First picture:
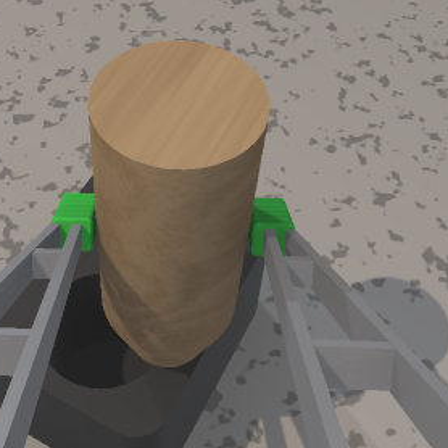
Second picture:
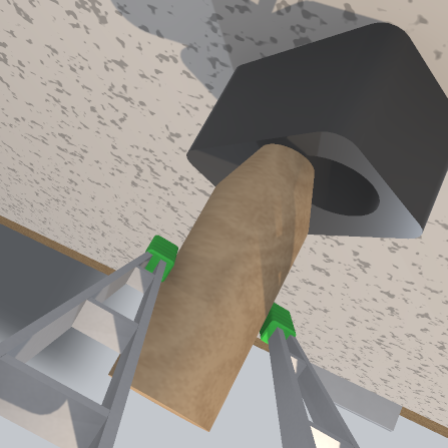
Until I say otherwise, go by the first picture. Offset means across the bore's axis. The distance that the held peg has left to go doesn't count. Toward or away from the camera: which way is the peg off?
Toward the camera
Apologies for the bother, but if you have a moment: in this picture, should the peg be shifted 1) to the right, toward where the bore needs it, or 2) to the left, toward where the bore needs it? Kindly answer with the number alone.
2
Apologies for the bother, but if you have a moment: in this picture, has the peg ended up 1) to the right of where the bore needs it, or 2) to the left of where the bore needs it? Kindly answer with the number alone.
1
